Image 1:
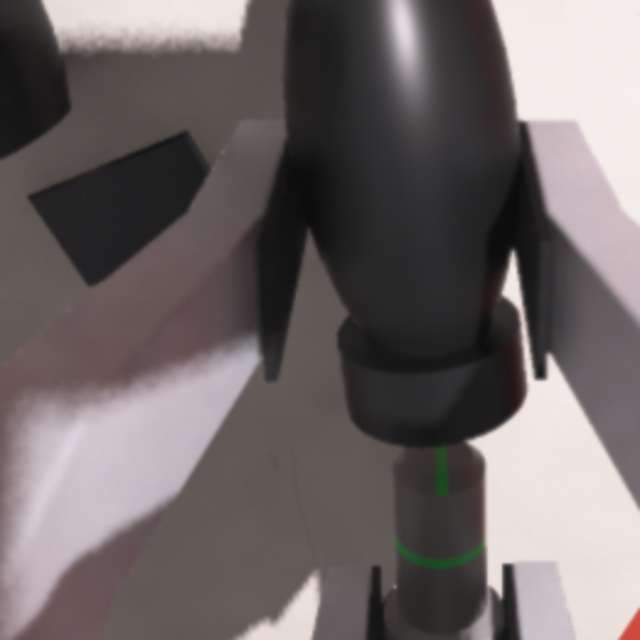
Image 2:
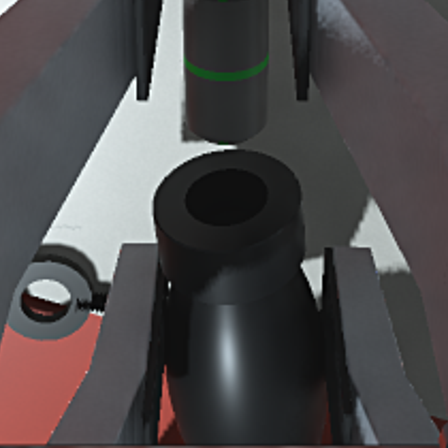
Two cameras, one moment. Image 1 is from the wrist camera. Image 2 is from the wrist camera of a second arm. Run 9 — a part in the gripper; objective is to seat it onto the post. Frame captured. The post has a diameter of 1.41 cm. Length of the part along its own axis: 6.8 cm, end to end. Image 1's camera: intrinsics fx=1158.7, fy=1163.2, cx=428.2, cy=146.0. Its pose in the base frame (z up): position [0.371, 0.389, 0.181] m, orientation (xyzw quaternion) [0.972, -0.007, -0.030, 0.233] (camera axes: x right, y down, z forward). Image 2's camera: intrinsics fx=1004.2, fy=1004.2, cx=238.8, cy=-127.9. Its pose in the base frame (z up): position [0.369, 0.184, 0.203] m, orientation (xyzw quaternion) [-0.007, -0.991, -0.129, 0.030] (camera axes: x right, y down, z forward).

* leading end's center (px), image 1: (437, 396)
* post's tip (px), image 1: (438, 453)
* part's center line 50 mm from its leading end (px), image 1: (393, 57)
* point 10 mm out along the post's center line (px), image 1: (437, 396)
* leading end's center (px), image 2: (226, 196)
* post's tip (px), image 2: (226, 127)
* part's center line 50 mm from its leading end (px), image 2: (251, 404)
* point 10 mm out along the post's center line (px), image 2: (226, 176)
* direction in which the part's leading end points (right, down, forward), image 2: [-0.09, -0.92, -0.38]
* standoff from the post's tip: 11.9 mm
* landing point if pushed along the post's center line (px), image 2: (226, 137)
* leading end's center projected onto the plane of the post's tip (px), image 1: (439, 465)

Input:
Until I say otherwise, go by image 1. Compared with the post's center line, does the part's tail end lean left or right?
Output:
left

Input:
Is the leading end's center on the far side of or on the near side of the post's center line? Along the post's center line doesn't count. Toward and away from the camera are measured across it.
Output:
near side

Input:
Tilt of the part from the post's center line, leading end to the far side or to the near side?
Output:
near side

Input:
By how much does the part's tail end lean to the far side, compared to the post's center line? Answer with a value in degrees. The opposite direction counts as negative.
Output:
3
